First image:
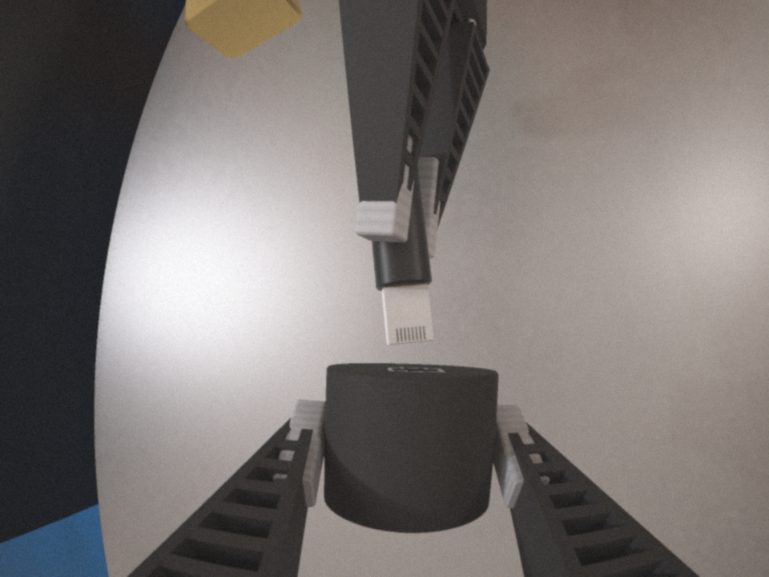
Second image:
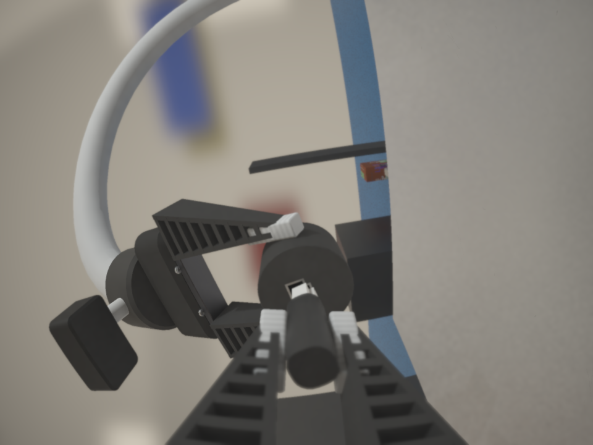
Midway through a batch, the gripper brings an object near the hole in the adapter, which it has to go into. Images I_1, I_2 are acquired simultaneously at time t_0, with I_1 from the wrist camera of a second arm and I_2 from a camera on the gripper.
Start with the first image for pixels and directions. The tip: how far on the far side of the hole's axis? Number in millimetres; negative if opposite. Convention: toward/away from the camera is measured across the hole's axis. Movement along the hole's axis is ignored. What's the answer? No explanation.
2.4
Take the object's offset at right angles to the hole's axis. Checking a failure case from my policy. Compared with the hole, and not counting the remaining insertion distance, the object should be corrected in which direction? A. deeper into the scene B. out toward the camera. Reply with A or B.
B
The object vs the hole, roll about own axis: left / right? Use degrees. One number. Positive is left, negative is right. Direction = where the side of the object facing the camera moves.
-4
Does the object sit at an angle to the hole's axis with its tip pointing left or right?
right
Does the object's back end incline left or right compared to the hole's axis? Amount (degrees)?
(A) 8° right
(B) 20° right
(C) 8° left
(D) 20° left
C
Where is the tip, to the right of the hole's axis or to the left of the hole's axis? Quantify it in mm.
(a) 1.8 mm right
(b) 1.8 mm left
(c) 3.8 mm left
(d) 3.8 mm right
b
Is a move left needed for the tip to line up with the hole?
no
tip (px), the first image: (409, 343)
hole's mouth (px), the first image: (415, 370)
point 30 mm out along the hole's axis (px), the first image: (419, 255)
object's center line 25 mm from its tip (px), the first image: (400, 250)
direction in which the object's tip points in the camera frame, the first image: [0.10, 0.99, -0.14]
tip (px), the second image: (304, 296)
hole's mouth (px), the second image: (299, 293)
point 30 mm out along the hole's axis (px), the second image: (303, 331)
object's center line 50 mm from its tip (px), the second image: (311, 357)
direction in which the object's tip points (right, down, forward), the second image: [-0.02, -0.14, 0.99]
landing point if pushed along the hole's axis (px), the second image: (303, 289)
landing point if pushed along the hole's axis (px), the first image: (408, 369)
